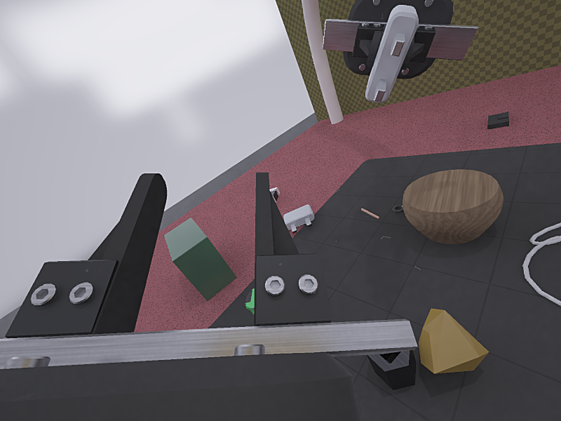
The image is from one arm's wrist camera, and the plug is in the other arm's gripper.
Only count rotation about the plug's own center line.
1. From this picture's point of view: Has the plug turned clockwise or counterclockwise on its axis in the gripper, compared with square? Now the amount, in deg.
clockwise, 5.2°
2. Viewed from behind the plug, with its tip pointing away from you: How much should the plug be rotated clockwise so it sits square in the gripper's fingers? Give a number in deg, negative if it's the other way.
5.2
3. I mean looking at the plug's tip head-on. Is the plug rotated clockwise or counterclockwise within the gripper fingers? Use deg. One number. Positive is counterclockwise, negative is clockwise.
-5.2
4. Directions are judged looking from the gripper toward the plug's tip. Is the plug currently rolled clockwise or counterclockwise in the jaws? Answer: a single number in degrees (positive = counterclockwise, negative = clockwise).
5.2
